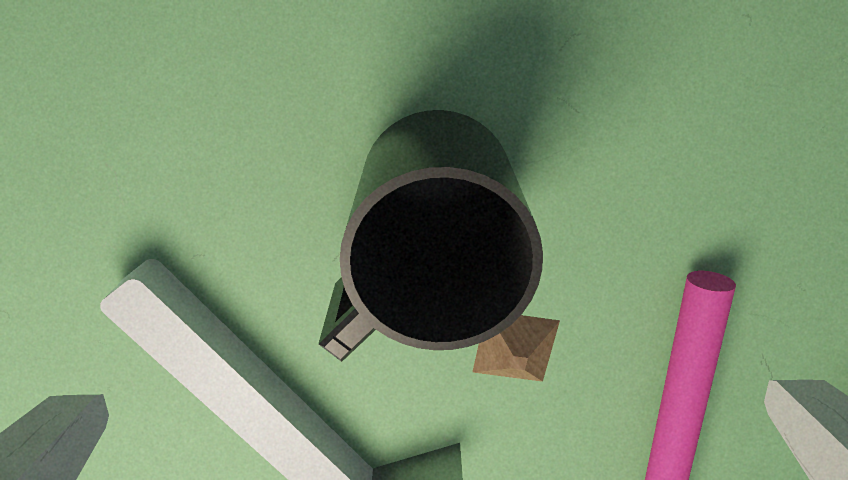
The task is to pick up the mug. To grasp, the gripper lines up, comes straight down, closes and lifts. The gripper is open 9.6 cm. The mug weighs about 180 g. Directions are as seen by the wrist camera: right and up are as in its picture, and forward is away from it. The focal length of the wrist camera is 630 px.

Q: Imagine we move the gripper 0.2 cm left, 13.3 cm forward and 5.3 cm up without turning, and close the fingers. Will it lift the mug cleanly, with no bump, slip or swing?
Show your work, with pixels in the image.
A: Open fingertips: [287, 159] and [557, 153]
Their height above the table: 6.1 cm
Way in: clear.
The fingers overlap it by 2.4 cm from their tips.
They only catch its edge, so the first finger pushes it aside.
Answer: No.
